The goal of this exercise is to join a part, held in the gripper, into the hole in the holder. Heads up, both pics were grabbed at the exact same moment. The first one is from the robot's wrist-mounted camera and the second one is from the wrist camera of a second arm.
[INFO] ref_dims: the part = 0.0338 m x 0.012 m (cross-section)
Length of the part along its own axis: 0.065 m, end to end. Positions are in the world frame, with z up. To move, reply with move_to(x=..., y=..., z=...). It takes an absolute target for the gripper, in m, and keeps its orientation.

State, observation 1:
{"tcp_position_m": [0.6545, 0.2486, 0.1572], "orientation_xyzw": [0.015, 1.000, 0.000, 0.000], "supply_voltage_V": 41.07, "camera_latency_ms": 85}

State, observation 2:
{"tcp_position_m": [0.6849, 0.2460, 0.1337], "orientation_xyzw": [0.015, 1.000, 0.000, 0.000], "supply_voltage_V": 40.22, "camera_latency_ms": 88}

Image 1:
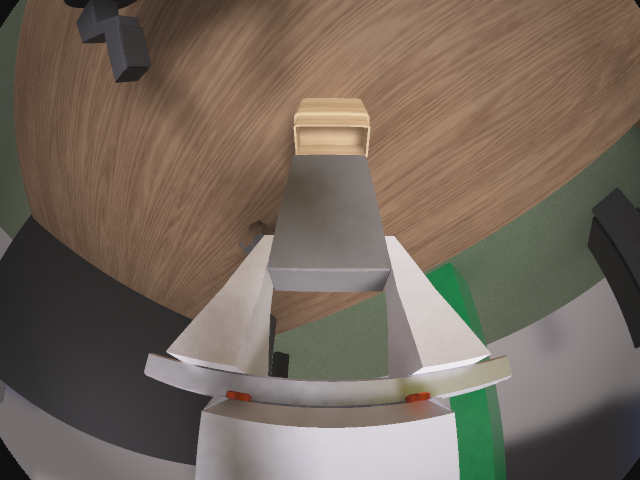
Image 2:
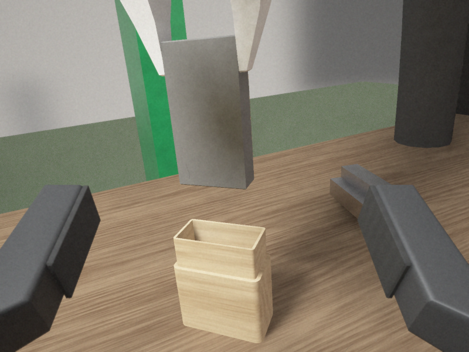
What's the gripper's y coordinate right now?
0.2460 m

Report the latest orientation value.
[0.015, 1.000, 0.000, 0.000]

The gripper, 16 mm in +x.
move_to(x=0.7009, y=0.2460, z=0.1337)

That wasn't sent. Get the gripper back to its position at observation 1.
move_to(x=0.6545, y=0.2486, z=0.1572)
